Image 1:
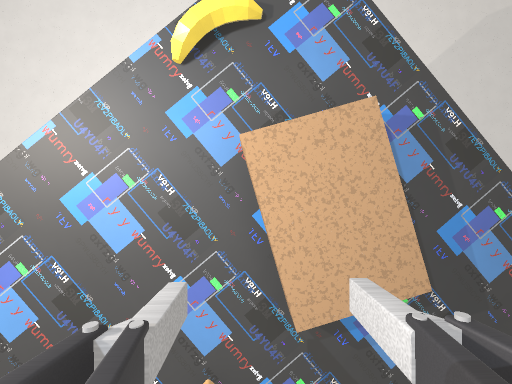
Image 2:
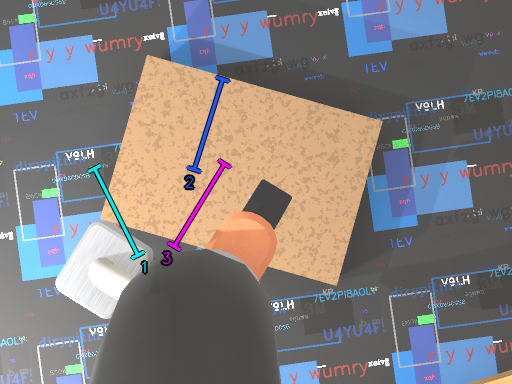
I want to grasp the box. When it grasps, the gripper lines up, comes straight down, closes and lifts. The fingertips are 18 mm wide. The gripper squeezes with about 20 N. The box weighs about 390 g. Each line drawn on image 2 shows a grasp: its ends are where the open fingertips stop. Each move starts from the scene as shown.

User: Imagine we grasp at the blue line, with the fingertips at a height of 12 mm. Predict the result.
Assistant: A finger hits the box on the way in.

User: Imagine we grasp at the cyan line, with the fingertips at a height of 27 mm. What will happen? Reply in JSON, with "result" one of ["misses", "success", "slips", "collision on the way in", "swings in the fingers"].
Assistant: {"result": "slips"}
